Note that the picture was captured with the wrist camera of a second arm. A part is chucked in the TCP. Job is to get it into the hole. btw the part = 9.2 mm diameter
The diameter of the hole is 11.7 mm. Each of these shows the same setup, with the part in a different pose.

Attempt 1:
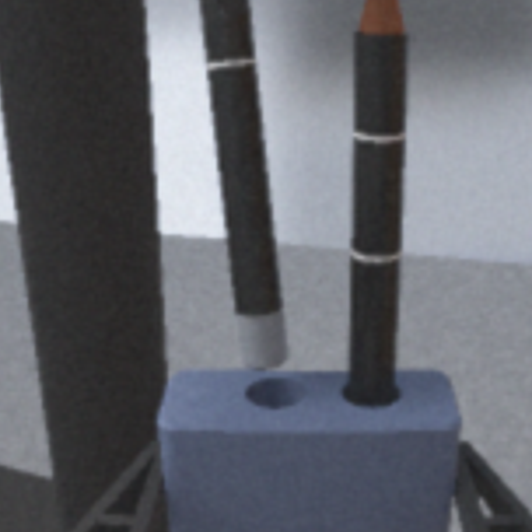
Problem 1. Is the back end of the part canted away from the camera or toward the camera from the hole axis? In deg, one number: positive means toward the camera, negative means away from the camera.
-9.1
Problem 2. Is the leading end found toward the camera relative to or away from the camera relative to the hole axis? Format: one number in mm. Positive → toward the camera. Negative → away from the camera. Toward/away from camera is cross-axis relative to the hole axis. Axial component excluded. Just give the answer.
-1.6
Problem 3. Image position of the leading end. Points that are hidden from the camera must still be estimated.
(265, 363)

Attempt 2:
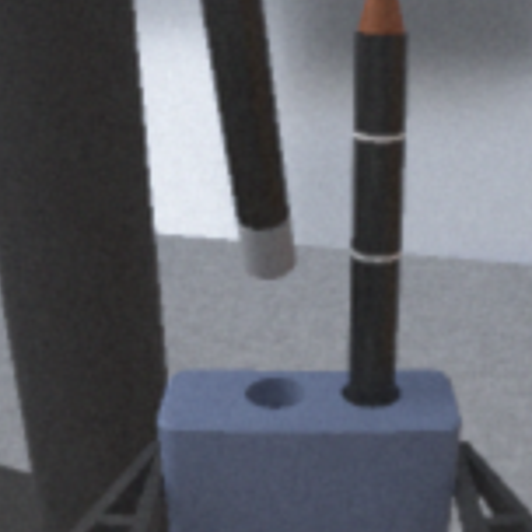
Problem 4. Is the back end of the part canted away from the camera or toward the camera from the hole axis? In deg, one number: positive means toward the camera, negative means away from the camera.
+14.3
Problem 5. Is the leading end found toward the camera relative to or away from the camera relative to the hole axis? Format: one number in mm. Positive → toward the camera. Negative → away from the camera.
+5.3
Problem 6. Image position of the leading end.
(271, 267)

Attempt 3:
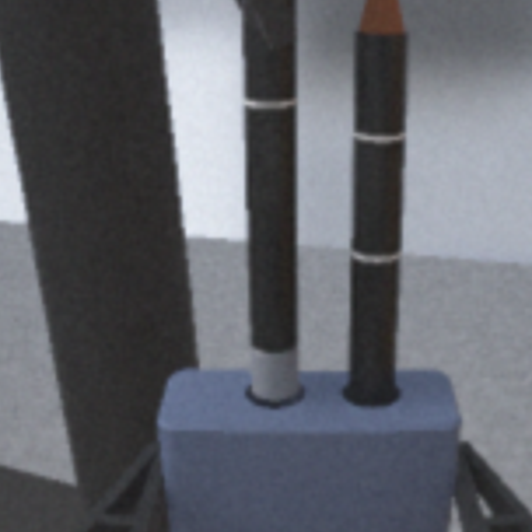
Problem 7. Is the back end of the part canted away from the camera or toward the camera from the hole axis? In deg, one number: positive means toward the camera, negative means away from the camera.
0.0
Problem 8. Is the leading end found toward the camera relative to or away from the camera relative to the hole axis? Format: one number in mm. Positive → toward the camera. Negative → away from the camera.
0.0
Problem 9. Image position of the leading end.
(275, 392)

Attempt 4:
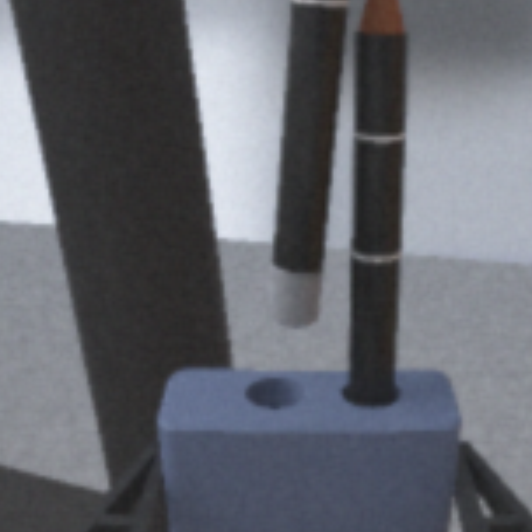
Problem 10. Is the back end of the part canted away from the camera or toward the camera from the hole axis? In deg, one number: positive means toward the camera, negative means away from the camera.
+0.6
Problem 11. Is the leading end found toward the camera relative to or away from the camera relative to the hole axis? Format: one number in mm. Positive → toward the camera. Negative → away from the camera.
+3.6
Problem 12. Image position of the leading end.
(293, 318)

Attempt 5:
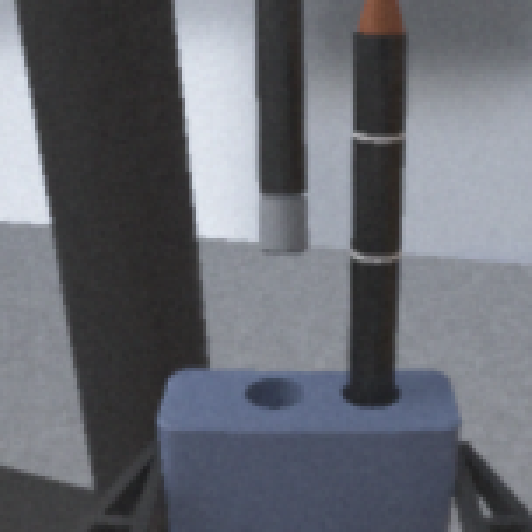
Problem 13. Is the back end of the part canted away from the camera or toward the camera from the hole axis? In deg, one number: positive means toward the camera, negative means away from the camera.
-16.6
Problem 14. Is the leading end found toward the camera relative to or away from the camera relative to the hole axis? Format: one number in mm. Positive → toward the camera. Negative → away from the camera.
-5.2
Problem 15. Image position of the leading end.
(284, 252)

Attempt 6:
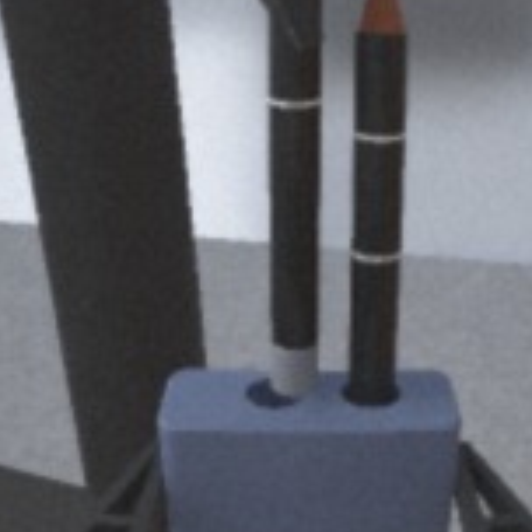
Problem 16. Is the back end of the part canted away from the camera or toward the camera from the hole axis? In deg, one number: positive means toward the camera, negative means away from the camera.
+1.6
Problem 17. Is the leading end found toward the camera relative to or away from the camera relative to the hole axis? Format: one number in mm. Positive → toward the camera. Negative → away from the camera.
-1.0
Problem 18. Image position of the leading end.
(295, 387)

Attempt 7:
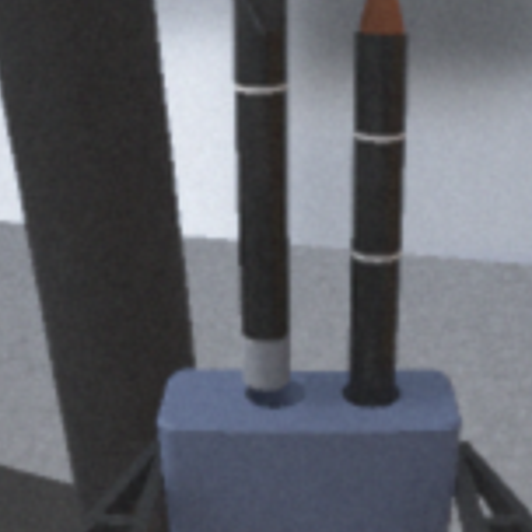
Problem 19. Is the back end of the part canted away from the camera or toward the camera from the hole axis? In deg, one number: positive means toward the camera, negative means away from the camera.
0.0
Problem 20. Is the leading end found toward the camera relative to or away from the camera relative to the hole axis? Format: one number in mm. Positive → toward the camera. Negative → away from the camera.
+0.3
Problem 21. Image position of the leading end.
(267, 381)
